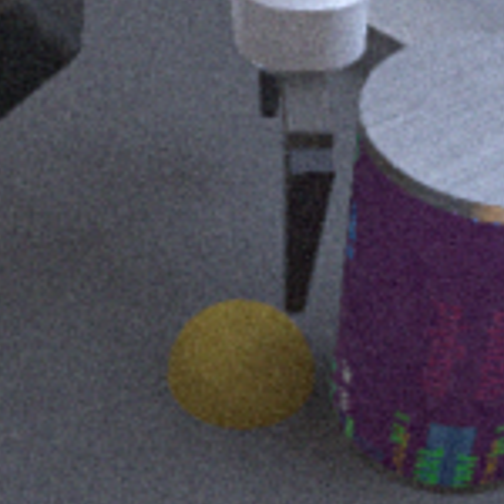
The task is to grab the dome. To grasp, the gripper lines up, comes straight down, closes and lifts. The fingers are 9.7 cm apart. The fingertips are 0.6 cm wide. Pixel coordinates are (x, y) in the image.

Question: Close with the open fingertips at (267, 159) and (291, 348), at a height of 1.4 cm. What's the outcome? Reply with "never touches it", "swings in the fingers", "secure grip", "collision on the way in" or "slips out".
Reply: collision on the way in
